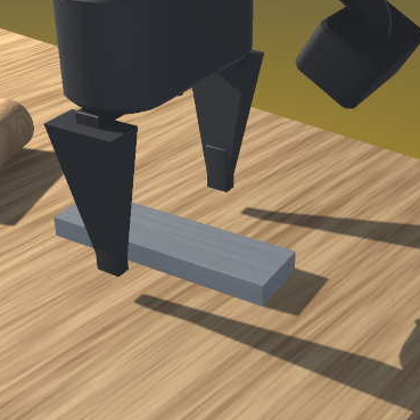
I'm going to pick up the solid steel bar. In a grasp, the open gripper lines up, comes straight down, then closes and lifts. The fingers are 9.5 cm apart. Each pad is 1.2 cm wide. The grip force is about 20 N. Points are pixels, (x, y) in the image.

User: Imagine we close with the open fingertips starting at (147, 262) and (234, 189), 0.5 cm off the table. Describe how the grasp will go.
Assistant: It's held firmly, and lifts cleanly.
